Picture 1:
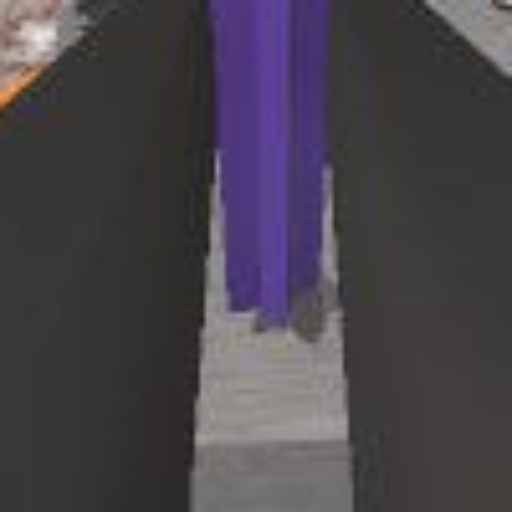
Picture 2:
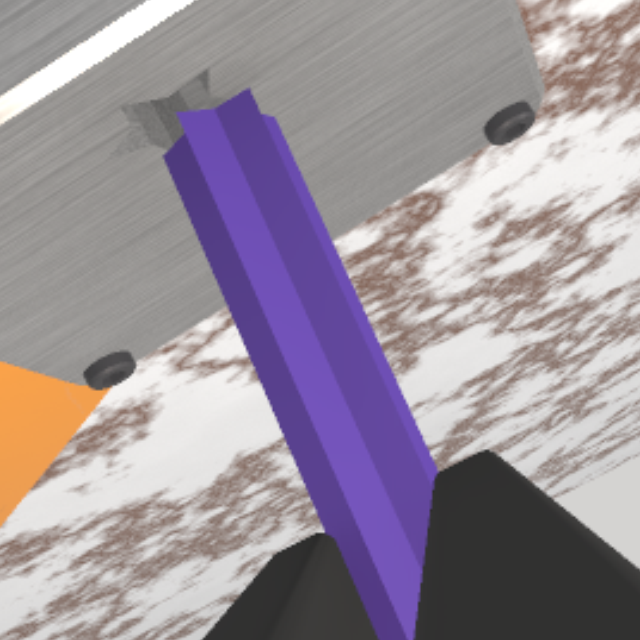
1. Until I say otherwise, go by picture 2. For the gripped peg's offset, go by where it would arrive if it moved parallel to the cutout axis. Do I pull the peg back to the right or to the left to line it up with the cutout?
left

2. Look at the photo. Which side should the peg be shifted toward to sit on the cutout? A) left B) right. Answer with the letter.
A

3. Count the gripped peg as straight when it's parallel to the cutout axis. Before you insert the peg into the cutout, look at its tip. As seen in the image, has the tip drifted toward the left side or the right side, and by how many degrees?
The right side, 5 degrees

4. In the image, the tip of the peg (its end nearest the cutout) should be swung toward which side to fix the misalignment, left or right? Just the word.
left

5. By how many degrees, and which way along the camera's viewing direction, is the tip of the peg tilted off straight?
4° away from the camera

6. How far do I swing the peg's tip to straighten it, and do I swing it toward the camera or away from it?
4°, toward the camera
